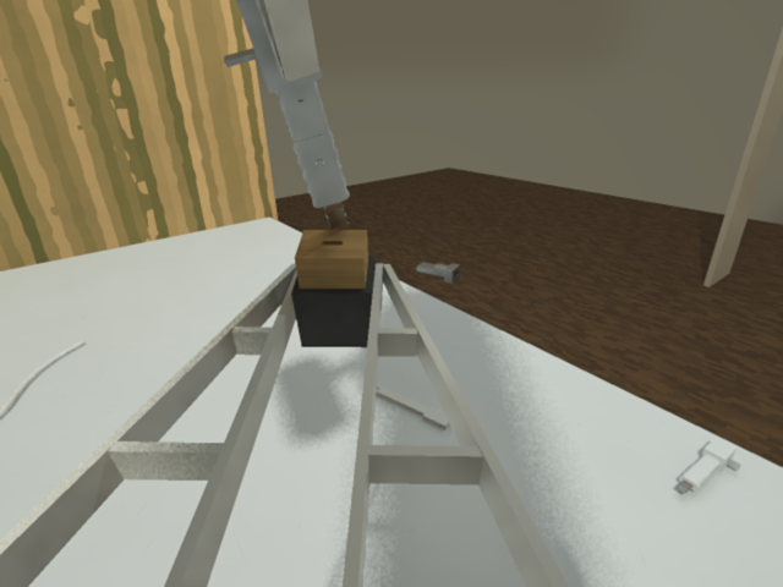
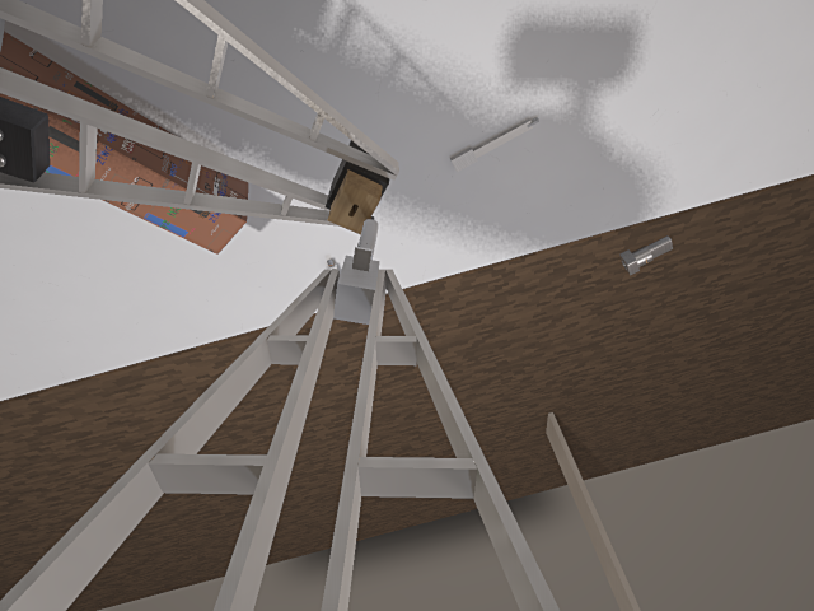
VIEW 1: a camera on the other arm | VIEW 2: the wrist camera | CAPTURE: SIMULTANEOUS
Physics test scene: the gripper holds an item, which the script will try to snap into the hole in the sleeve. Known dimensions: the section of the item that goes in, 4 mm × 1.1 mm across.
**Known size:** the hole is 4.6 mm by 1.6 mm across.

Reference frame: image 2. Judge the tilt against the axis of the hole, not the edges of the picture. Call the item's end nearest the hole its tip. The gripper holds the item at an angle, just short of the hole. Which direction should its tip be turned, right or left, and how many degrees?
Left, 2 degrees

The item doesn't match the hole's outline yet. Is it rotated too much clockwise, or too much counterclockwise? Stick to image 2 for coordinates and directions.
It's rotated too much counterclockwise.

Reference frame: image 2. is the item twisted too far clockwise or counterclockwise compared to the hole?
counterclockwise

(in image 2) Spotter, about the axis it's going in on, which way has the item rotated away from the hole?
Counterclockwise

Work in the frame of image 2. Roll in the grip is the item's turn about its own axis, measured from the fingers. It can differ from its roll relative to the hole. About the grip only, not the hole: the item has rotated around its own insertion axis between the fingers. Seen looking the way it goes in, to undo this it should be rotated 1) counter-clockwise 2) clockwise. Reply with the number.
1

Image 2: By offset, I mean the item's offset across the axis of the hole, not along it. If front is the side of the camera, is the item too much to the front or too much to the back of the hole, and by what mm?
Too much to the back, 3 mm.

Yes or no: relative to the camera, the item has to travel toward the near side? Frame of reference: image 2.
Yes

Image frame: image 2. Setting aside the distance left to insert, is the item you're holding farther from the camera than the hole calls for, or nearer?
Farther

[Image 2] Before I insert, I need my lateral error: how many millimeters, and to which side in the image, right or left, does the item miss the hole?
6 mm, right

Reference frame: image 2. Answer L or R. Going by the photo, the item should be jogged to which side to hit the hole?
L

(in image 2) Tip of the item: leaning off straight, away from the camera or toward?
Away

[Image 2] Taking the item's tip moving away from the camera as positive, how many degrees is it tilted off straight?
11°
